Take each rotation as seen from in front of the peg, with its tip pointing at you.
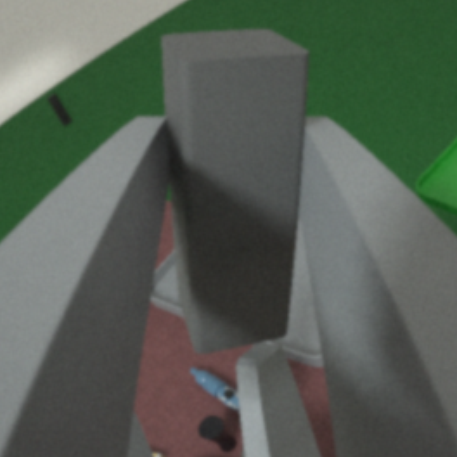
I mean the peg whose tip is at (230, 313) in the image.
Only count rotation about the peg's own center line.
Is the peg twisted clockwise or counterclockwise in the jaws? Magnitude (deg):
clockwise, 16°

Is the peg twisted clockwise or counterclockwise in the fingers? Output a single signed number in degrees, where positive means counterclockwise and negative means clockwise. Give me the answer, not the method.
-16
